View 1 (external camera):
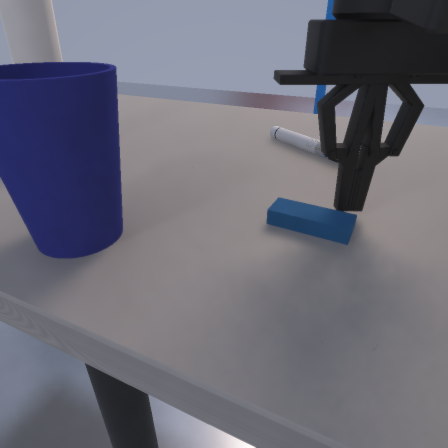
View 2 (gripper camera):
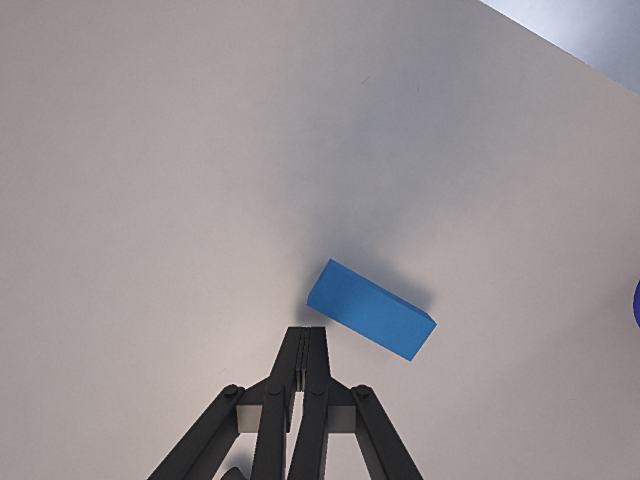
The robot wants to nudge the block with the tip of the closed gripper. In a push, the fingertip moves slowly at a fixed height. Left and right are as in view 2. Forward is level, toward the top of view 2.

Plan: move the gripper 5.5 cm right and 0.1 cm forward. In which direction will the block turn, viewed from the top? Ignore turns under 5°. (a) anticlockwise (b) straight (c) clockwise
a
